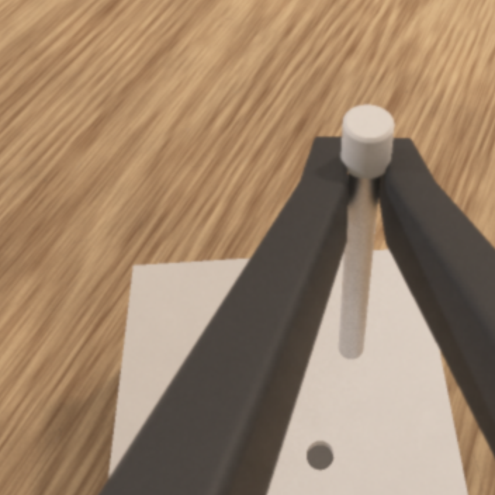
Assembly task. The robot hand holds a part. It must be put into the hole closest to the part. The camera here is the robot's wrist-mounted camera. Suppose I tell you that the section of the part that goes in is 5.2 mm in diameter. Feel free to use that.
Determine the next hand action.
Move the part 5.2 mm to the left and 5.3 mm toward the viewer. Then guide it straight in.
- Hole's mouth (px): (320, 455)
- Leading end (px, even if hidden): (351, 348)
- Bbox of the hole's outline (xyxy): [306, 440, 334, 470]
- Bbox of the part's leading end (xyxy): [340, 338, 361, 358]
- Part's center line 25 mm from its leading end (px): (356, 277)
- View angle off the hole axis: 22°
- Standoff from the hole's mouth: 37.6 mm
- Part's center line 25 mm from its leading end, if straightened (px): (356, 277)
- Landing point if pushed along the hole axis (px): (344, 432)
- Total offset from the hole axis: 7.4 mm
